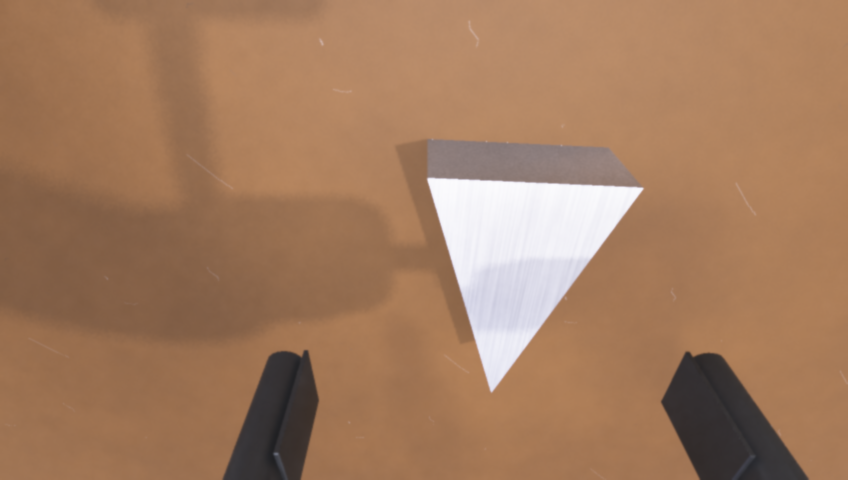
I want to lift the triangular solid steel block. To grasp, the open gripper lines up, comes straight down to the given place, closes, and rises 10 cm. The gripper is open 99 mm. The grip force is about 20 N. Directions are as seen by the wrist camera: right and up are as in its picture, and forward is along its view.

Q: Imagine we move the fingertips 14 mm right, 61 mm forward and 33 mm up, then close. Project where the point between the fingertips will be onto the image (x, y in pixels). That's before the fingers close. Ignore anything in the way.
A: (502, 252)

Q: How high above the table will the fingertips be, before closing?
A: 10 mm

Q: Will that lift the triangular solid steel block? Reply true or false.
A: true

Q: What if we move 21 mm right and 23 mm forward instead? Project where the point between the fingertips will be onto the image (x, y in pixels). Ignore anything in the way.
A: (546, 355)

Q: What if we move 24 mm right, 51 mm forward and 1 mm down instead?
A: (532, 337)

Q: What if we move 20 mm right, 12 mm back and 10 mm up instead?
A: (580, 351)

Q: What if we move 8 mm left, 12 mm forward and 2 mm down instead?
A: (461, 372)
